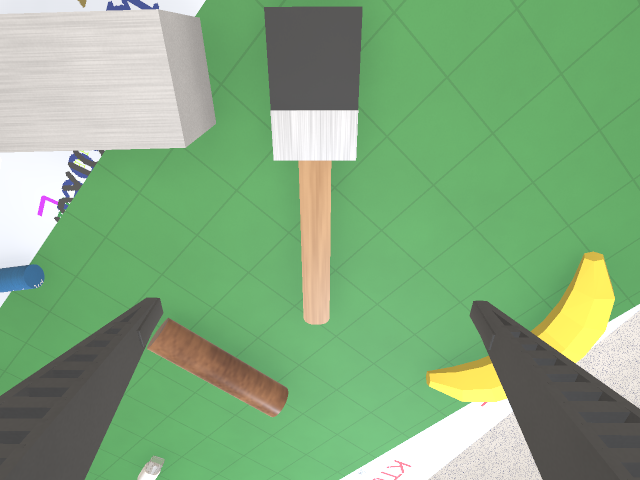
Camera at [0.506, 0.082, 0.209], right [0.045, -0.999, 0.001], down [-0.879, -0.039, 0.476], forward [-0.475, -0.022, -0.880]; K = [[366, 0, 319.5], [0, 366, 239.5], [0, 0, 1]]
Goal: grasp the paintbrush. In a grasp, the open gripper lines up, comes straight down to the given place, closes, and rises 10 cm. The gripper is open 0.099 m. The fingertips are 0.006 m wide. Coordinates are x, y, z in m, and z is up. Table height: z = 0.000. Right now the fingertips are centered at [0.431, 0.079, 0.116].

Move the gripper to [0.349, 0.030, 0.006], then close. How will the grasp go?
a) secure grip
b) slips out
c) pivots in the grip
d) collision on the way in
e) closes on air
d
